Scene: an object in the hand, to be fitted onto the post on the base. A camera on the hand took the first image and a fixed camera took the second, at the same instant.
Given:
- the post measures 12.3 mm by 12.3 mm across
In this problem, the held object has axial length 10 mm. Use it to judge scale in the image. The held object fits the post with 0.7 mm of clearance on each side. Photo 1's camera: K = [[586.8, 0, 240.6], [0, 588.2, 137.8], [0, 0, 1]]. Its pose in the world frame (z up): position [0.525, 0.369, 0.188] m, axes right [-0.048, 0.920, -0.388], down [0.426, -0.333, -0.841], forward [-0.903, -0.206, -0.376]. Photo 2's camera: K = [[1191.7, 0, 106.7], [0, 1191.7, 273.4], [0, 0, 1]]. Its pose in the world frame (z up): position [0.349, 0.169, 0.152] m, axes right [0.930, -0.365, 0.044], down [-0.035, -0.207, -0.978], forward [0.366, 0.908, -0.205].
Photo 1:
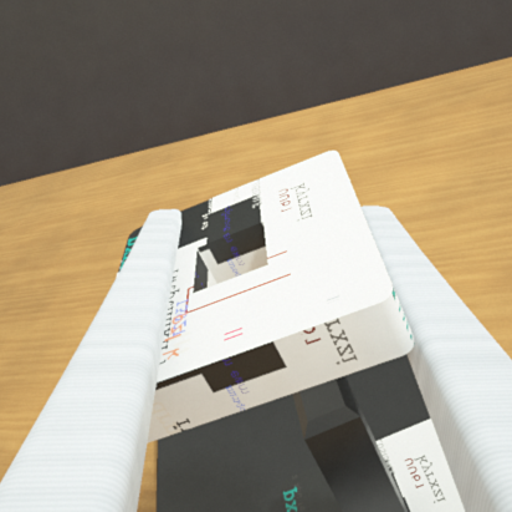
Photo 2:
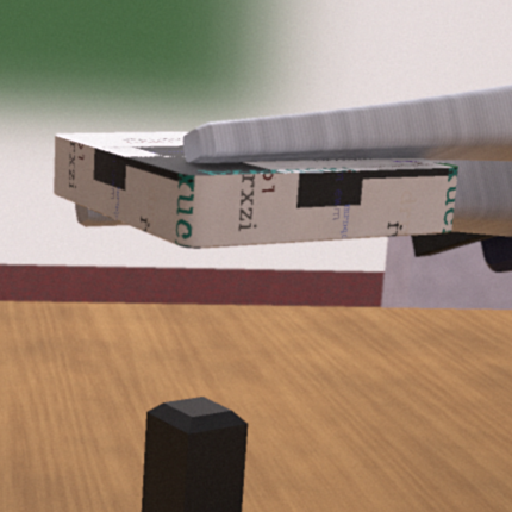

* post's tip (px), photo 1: [321, 397]
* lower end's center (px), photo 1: [253, 298]
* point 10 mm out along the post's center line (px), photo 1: [305, 364]
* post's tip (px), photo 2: [197, 406]
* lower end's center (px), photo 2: [242, 211]
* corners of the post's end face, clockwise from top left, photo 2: [163, 402], [202, 396], [232, 410], [191, 416]
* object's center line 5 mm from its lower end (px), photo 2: [244, 181]
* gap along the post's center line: 33 mm
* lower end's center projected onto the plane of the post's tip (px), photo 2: [229, 407]
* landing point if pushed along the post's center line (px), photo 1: [315, 420]
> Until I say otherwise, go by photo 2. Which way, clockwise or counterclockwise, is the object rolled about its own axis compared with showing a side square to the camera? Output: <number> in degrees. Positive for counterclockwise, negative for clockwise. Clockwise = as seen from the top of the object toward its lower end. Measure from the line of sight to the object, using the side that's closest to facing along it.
+32.7
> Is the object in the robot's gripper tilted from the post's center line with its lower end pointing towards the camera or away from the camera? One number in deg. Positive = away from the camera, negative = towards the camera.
+1.3
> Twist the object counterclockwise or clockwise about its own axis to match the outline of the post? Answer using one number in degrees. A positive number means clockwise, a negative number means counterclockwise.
-5.9
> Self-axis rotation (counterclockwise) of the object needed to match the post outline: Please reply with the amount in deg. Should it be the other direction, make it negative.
+5.9
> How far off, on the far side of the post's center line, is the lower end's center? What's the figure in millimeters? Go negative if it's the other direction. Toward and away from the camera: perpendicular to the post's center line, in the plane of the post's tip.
+1
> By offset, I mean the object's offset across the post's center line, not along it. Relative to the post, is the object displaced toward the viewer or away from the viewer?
Away from the viewer
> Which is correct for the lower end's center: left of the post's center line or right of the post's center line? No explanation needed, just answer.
right
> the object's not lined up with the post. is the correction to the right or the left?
to the left
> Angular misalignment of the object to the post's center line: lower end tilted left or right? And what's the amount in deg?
right, 0.1°
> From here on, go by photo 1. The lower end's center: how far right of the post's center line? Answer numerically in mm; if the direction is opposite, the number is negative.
-3
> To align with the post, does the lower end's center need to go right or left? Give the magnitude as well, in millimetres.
right, 3 mm
